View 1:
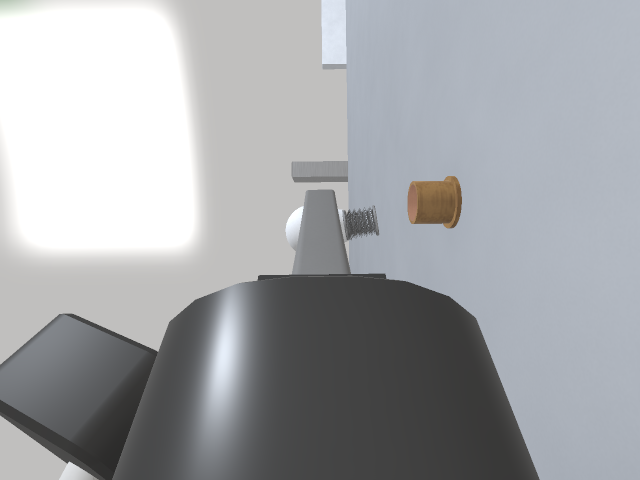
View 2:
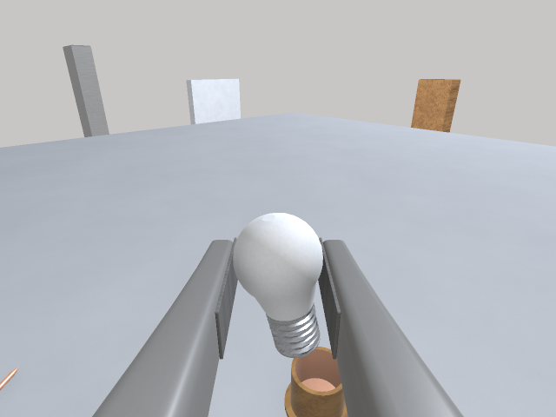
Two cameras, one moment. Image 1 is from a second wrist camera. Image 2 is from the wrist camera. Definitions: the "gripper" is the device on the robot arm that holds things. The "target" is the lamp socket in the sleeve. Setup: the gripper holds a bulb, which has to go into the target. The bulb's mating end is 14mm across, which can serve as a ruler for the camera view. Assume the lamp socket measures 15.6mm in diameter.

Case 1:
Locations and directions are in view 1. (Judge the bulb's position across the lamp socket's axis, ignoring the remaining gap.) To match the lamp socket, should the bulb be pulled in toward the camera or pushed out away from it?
Pulled in
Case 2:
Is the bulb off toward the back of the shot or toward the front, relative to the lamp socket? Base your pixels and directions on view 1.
Toward the back
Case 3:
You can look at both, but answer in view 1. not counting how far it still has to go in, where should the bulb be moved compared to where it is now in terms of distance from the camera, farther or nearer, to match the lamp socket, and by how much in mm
nearer, 2.9 mm
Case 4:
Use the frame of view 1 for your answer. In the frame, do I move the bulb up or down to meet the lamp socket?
up
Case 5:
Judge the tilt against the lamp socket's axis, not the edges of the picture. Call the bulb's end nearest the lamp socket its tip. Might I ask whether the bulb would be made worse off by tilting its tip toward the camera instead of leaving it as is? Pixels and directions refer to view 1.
Yes
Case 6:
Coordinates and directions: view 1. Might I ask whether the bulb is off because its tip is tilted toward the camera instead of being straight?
Yes
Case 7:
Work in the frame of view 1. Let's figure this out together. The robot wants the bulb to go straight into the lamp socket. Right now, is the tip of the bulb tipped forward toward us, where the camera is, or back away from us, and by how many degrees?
Forward toward us, 7.4 degrees.
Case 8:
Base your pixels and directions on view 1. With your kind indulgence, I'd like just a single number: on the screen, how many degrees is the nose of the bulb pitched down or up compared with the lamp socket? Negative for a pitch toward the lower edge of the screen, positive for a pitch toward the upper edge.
+8.9°
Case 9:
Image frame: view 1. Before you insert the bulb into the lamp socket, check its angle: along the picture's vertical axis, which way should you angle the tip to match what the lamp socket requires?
Down
